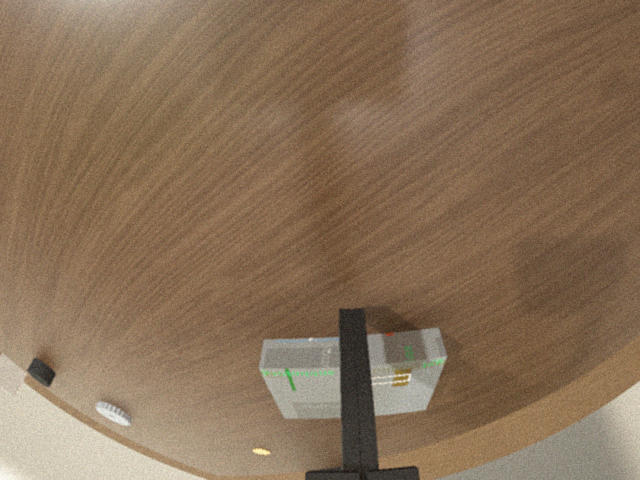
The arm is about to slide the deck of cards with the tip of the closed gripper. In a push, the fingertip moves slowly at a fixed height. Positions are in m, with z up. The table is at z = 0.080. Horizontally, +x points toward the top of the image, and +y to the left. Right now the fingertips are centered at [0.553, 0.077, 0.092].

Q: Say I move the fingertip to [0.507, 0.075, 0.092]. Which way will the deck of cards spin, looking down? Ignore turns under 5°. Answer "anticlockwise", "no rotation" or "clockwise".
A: no rotation

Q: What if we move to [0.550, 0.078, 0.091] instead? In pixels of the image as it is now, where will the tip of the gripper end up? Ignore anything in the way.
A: [347, 319]
